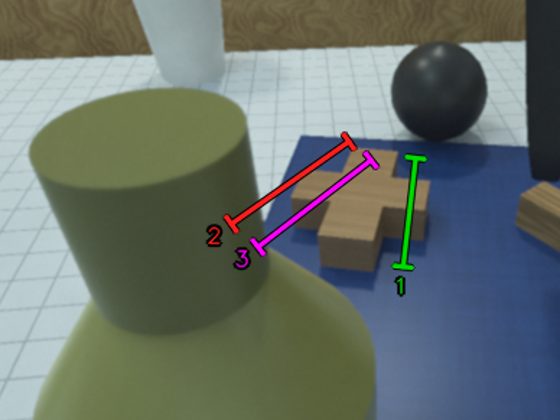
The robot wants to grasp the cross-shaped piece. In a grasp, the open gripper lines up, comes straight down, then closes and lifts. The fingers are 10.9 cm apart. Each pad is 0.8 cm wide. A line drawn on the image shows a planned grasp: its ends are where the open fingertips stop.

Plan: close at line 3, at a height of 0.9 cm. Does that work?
Yes
